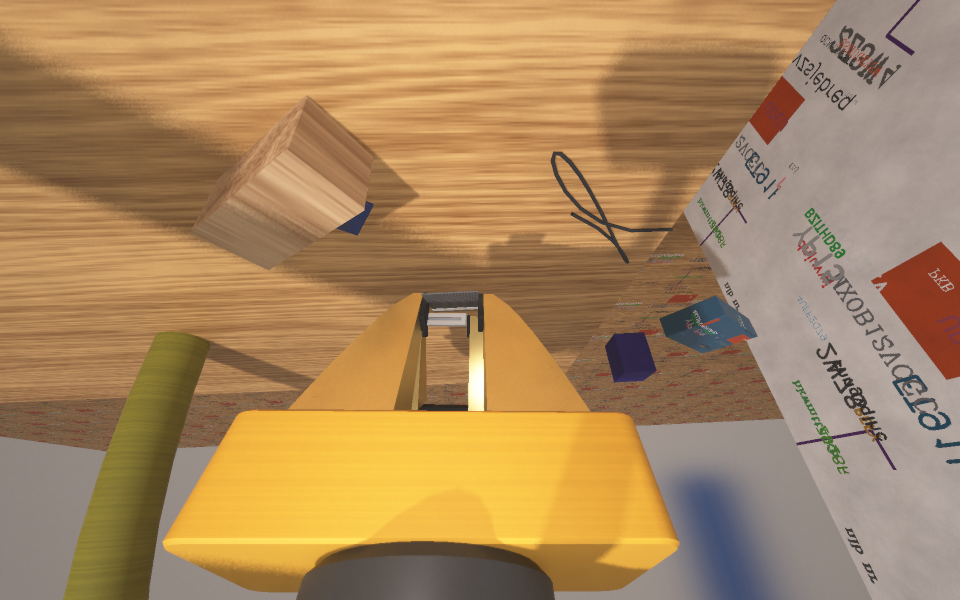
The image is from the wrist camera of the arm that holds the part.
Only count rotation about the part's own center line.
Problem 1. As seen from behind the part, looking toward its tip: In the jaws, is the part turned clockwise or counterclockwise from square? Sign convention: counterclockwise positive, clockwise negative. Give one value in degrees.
3
